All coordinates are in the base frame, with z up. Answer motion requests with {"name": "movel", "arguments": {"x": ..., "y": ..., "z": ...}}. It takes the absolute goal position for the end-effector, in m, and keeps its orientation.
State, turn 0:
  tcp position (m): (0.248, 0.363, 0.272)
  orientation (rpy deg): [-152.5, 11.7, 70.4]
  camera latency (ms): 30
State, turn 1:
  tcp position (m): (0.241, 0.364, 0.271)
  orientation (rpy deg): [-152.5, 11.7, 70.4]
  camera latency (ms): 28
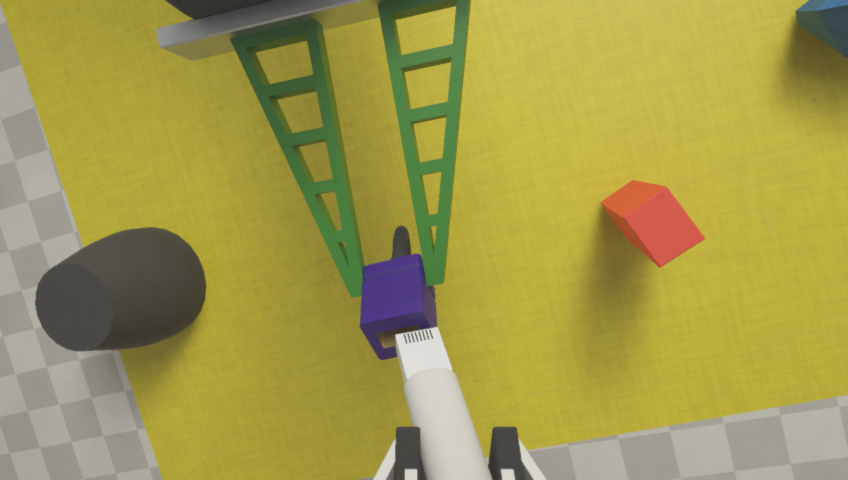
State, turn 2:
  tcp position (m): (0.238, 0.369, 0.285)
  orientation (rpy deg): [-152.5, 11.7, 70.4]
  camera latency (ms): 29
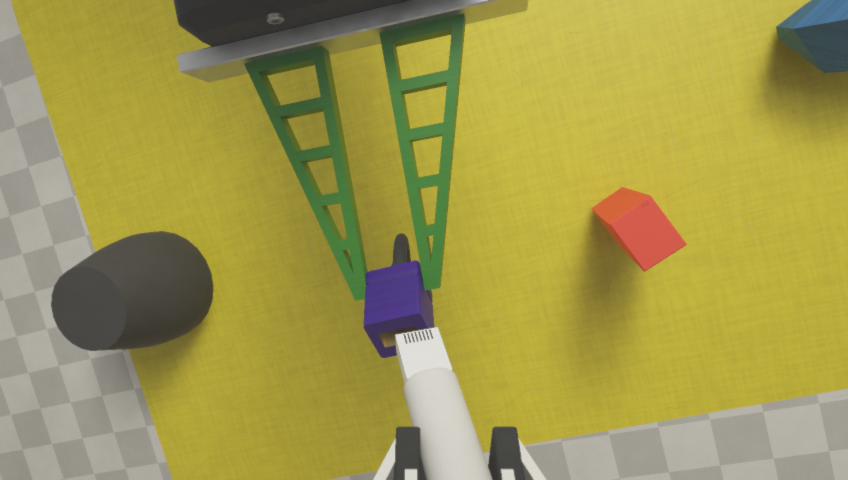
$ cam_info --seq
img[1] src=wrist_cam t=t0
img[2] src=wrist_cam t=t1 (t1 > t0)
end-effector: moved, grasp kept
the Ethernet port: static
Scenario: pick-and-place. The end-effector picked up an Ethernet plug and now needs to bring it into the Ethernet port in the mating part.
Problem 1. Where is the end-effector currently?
(0.238, 0.369, 0.285)
